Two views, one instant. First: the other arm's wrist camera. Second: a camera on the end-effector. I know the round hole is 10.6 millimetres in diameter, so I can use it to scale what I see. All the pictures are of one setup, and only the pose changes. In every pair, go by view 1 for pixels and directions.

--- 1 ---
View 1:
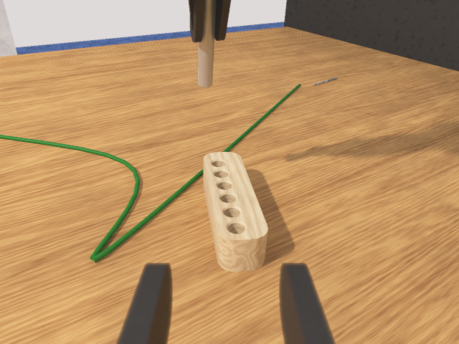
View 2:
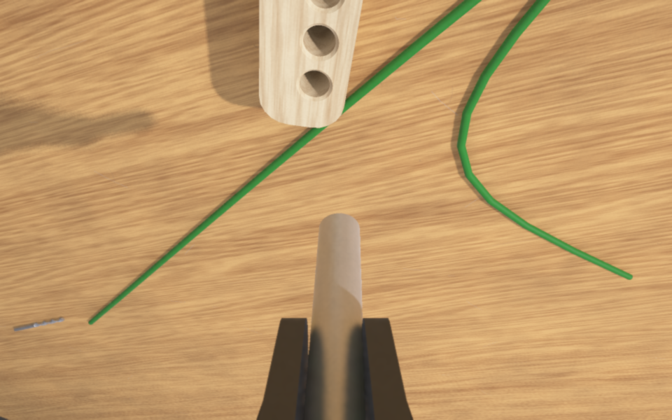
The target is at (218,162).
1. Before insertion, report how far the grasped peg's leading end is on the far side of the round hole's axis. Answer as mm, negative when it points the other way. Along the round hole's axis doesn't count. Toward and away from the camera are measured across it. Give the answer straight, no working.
-3

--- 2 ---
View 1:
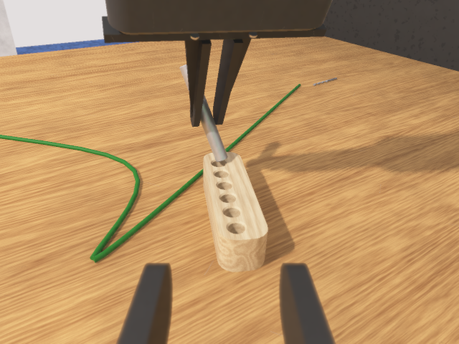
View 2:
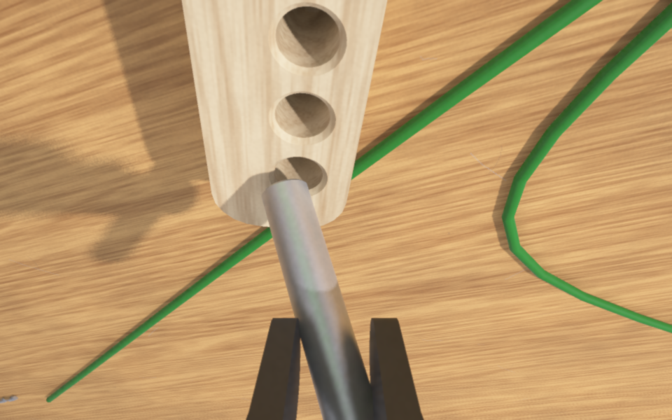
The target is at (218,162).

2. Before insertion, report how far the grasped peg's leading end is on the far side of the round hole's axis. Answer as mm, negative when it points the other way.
+2

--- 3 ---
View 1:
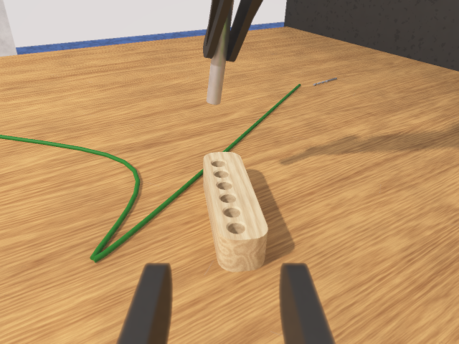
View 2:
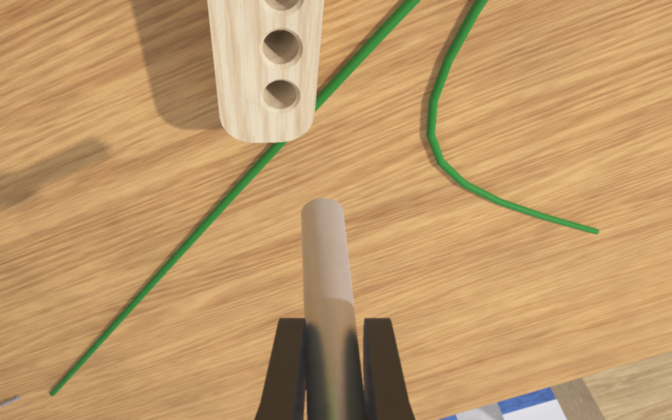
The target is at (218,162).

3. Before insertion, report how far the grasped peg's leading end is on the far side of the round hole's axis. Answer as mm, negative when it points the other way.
-1
